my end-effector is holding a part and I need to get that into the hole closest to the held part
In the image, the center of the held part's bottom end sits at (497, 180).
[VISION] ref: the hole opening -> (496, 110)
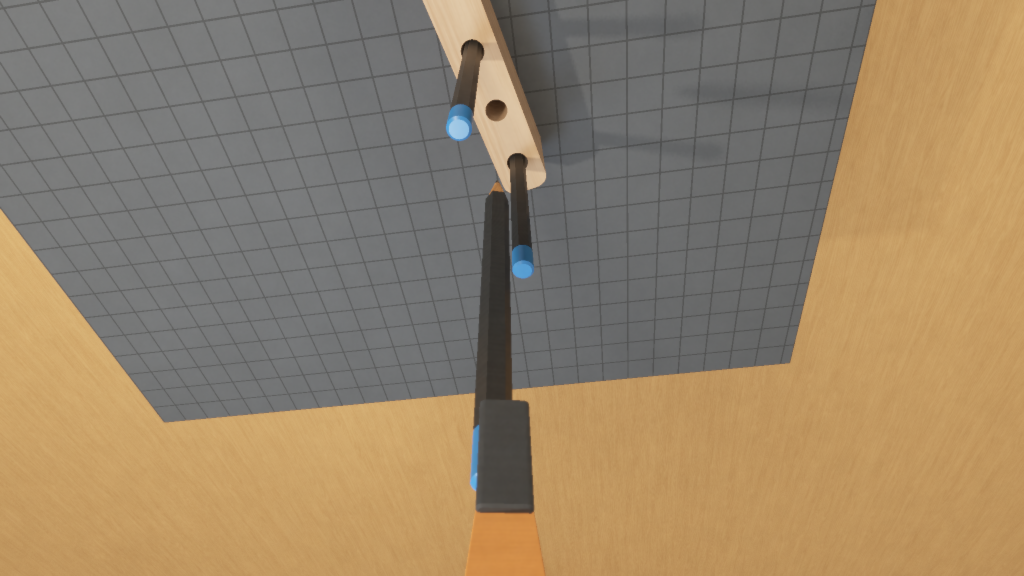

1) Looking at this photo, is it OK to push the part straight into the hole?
No. Shift the part 1.2 mm left. Then push it straight in.
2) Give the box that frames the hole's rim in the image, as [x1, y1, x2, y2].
[485, 99, 507, 121]
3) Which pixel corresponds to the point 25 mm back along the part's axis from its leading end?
(496, 210)
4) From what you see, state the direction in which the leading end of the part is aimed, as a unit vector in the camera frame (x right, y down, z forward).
[0.00, -0.59, 0.81]
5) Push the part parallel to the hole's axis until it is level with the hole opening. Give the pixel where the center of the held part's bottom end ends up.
(498, 109)
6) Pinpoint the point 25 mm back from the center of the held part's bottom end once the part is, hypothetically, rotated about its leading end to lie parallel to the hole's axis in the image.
(496, 210)
